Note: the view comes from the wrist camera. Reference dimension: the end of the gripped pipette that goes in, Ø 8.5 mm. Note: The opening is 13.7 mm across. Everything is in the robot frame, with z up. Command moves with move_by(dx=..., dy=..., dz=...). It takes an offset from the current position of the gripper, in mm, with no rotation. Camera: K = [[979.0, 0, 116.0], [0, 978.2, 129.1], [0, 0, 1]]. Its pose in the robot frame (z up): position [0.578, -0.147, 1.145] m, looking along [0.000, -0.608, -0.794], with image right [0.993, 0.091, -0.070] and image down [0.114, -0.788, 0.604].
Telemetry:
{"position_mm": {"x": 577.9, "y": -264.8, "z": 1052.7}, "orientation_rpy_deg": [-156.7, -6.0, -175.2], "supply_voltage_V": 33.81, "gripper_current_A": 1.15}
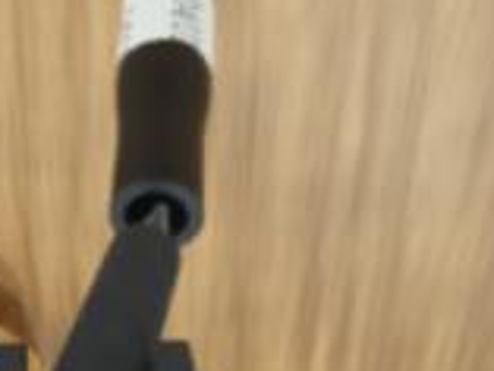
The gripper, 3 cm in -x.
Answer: move_by(dx=-30.0, dy=0.0, dz=0.0)
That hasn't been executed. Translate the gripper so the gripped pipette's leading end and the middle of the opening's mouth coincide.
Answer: move_by(dx=-1.0, dy=-3.1, dz=-0.4)
